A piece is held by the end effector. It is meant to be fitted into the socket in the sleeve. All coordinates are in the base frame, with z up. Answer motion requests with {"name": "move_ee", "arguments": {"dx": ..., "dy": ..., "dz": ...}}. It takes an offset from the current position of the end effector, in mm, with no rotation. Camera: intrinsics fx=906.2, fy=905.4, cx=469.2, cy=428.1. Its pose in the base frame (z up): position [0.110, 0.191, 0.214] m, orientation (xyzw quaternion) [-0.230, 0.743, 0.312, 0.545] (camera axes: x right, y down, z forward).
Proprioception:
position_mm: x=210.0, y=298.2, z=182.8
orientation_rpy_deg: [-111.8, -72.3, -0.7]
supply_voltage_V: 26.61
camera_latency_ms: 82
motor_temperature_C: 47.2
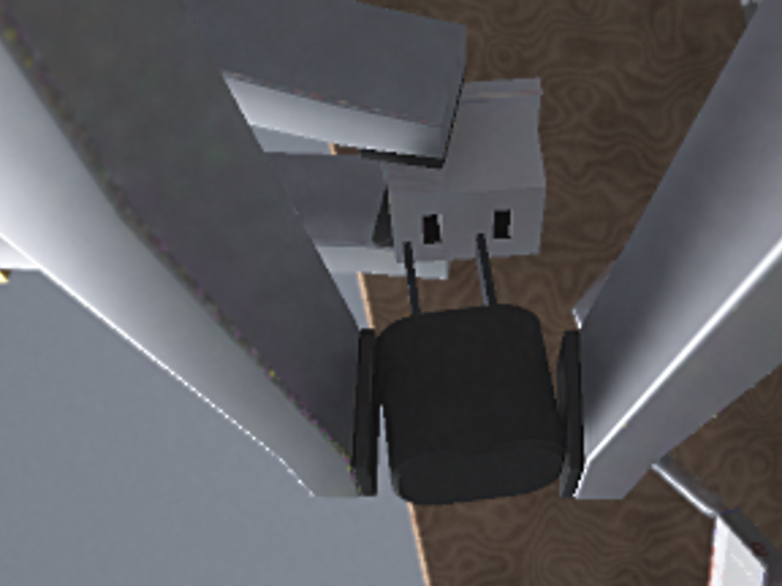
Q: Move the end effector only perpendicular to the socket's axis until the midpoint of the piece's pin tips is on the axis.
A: {"name": "move_ee", "arguments": {"dx": -0.5, "dy": 1.3, "dz": -4.7}}

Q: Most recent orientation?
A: [-111.8, -72.3, -0.7]
